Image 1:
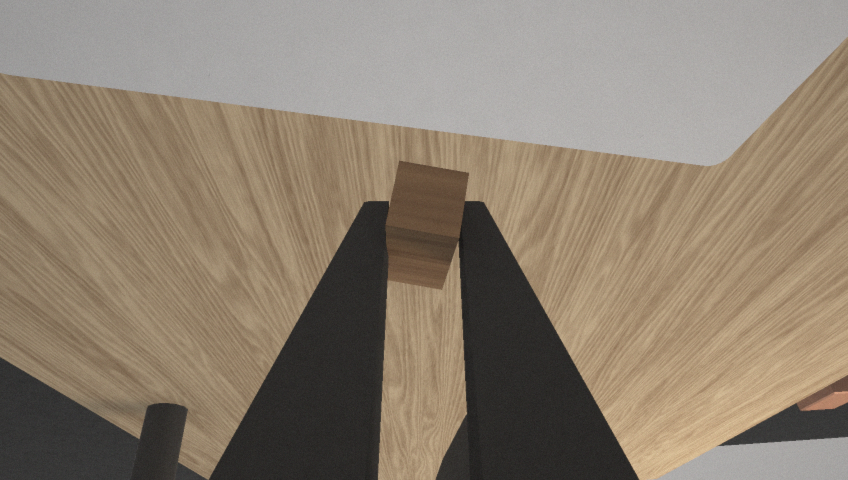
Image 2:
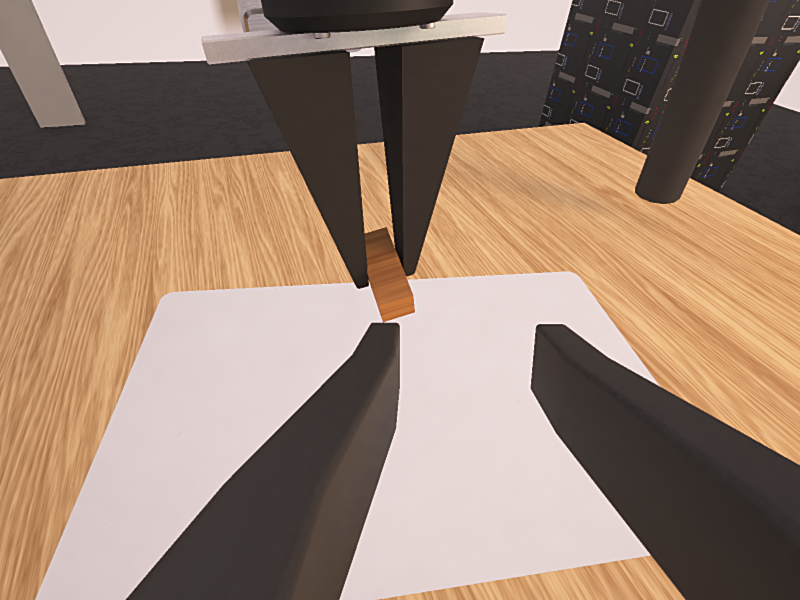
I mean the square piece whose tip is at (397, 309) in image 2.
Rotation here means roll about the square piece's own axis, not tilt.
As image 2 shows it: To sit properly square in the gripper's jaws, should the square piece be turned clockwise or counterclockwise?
clockwise
